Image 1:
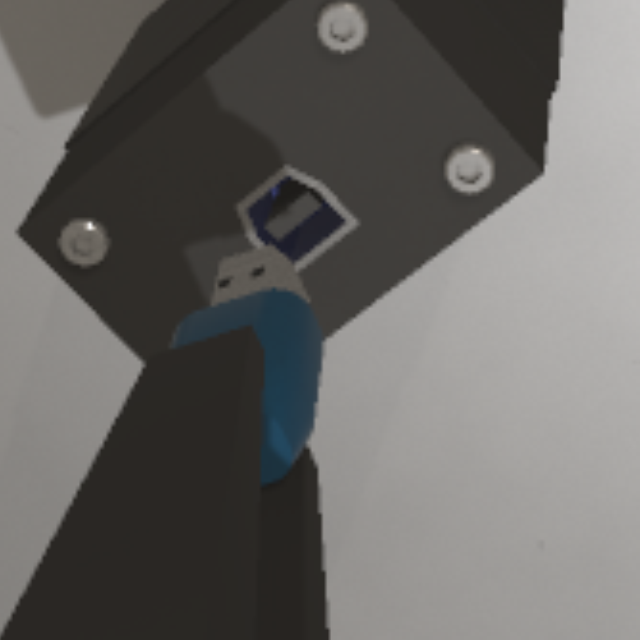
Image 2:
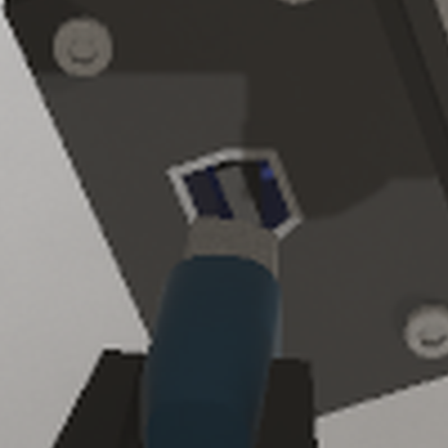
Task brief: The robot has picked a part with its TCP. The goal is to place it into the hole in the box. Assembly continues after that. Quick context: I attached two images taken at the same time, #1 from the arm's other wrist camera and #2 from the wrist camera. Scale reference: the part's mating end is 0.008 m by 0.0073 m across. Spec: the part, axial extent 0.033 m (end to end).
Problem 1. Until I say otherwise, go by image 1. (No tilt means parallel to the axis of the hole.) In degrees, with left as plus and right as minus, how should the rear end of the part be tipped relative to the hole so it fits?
+4.3°

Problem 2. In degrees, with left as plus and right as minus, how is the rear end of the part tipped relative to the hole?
-4.3°

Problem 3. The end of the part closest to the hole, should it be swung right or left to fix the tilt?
It should be swung right.

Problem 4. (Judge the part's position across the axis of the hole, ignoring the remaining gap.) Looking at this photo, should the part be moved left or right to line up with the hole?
It should be moved right.

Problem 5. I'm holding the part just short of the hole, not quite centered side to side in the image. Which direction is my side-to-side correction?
Rightward.

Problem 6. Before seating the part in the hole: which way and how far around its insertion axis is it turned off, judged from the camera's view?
clockwise 20.9°

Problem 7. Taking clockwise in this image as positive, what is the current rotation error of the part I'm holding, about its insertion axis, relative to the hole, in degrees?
+20.9°

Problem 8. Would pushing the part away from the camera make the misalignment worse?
Yes

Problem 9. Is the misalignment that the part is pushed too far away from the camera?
Yes
